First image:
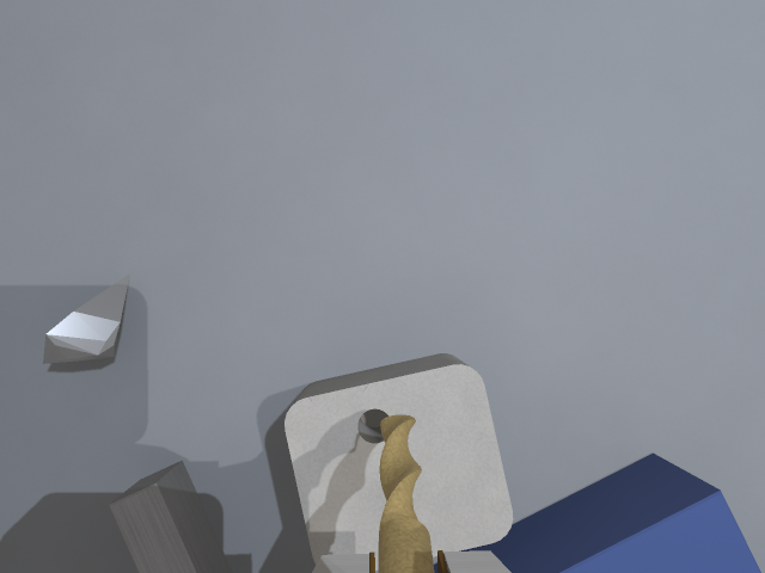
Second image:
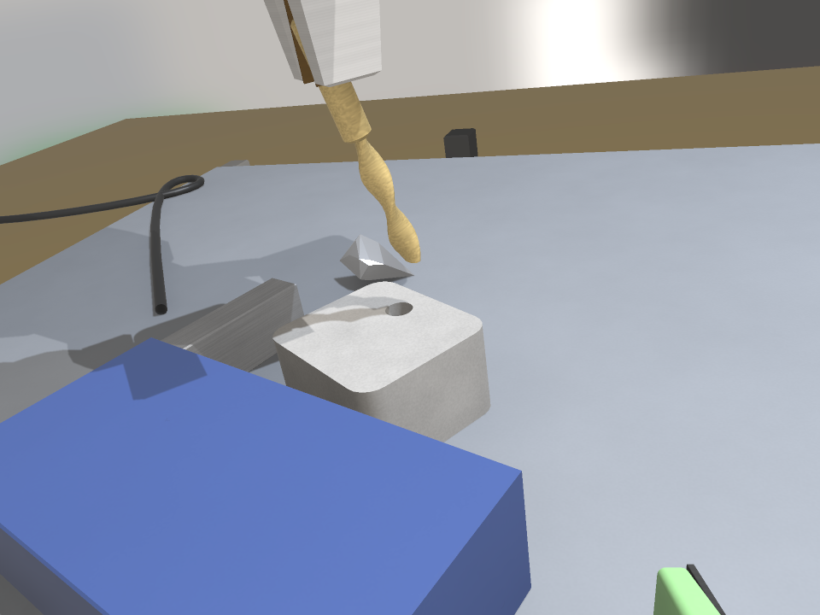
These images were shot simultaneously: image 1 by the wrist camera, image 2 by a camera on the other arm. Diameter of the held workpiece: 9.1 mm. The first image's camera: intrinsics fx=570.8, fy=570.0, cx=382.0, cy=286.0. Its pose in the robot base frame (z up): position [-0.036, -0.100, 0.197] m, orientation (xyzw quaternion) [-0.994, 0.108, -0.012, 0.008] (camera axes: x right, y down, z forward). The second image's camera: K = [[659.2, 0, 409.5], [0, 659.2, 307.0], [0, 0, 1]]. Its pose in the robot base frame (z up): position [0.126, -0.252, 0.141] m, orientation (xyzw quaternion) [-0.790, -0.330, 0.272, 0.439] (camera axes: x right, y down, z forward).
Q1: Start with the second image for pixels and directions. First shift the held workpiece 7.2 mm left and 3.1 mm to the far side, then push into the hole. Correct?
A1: No. Tilt the held workpiece's tail end 13.6 deg right and 4.4 deg to the far side, pivoting on its leading end. Then make that move, and slide it straight in.
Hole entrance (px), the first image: (374, 426)
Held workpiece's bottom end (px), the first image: (398, 422)
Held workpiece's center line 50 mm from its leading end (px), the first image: (405, 558)
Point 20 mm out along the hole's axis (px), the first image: (375, 444)
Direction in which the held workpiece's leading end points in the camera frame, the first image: [0.00, -0.23, 0.97]
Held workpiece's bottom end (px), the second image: (412, 258)
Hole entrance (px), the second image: (399, 309)
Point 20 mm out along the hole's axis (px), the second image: (390, 257)
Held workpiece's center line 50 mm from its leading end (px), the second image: (350, 120)
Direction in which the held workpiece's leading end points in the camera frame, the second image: [0.36, 0.77, 0.52]
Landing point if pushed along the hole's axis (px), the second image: (420, 309)
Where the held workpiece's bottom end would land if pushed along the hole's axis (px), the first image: (394, 407)

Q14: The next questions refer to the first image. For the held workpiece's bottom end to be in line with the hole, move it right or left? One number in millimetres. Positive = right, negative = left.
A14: -5.7

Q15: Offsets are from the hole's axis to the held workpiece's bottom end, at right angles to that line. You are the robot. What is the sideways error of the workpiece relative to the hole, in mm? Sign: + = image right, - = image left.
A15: +5.7 mm
